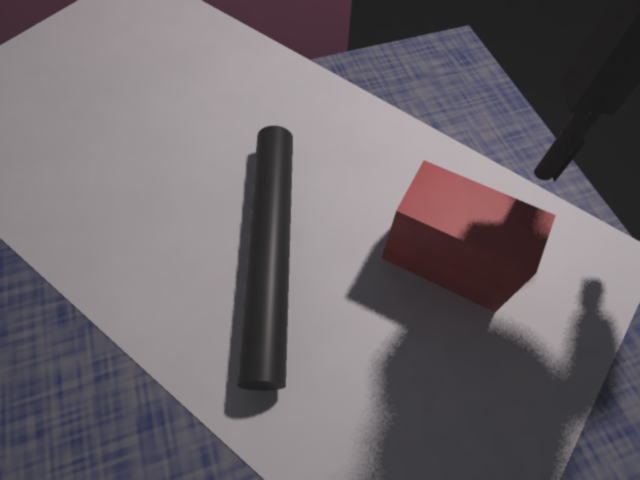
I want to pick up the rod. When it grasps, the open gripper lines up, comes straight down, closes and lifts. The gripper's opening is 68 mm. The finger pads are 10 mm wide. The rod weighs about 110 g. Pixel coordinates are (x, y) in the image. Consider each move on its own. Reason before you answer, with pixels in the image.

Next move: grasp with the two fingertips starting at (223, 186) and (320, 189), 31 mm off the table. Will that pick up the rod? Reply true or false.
Way in: clear.
Between the pads: nothing. They close 2 mm short of it.
Answer: false

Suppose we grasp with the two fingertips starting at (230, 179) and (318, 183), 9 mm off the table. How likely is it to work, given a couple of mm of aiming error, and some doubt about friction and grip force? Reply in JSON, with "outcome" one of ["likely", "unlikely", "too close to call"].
Way in: clear.
The fingers overlap it by 20 mm from their tips.
Width at the pads: 28 mm
Once gripped, the pads press on it head-on.
Weight: about 110 g
Center of mass: (269, 243), 58 mm horizontally from the middle of where it's gripped
The pads can hold that.
Answer: {"outcome": "likely"}

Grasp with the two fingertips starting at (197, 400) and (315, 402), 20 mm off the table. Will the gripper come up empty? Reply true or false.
Way in: clear.
Between the pads: nothing. They close 4 mm to the side of it.
Answer: true
